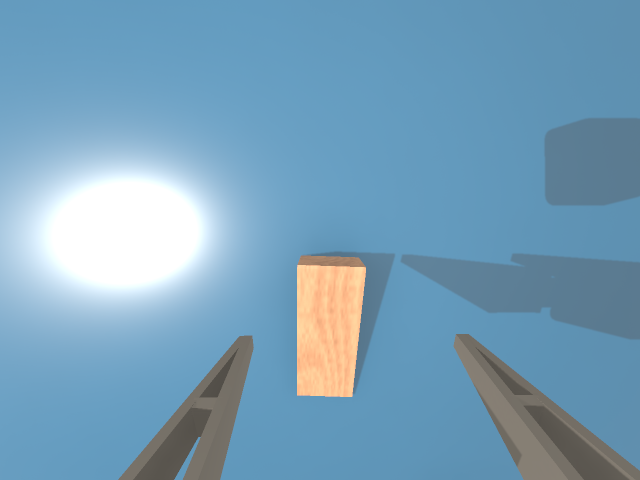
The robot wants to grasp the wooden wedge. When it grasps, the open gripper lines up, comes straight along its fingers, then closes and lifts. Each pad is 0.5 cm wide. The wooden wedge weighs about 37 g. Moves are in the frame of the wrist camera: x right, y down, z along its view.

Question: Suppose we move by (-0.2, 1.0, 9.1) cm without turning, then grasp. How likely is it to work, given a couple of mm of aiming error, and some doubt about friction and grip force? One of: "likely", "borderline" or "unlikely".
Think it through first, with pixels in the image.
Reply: Open fingertips: (284, 306) and (383, 305)
Their height above the table: 1.0 cm
Way in: clear.
The fingers overlap it by 1.2 cm from their tips.
Width at the pads: 3.7 cm
Once gripped, the pads press on it head-on.
Weight: about 37 g
Center of mass: (328, 313)
The pads can hold that.
Answer: likely
